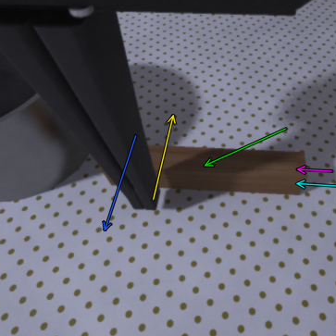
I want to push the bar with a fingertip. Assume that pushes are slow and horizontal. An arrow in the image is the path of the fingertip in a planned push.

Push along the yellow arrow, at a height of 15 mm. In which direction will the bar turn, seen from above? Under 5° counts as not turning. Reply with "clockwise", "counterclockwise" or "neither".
clockwise
